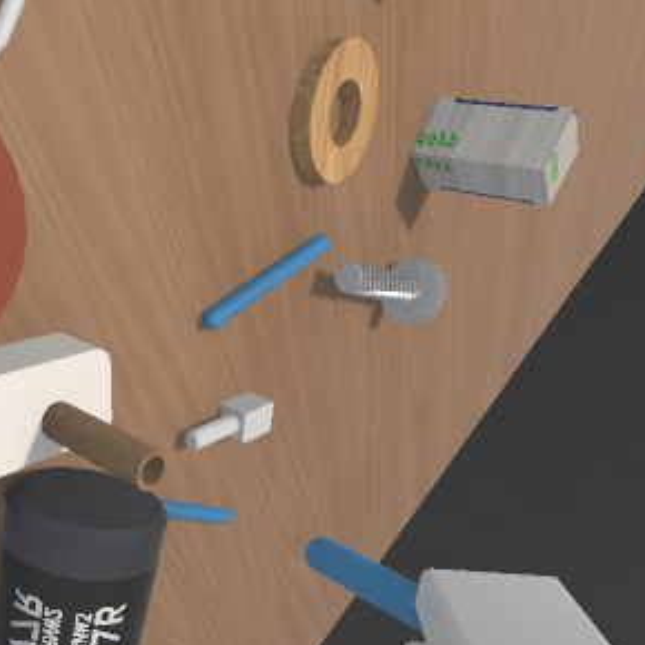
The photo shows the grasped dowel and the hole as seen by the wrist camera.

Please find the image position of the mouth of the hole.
(153, 471)
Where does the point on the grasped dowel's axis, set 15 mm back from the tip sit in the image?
(372, 581)
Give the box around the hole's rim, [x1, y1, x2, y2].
[141, 456, 164, 485]
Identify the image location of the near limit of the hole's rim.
(144, 466)
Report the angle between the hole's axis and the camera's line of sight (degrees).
52
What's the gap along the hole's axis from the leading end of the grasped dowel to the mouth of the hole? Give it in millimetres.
44 mm
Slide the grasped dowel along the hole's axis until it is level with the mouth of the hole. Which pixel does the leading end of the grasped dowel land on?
(152, 465)
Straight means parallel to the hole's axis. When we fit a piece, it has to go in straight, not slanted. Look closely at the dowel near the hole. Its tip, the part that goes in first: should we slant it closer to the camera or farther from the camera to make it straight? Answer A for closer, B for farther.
A
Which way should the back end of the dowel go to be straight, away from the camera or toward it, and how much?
Away from the camera, 8 degrees.
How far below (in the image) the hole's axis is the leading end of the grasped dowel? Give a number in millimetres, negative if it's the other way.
-1
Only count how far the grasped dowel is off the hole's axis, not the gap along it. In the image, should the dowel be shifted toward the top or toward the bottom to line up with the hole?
Toward the bottom
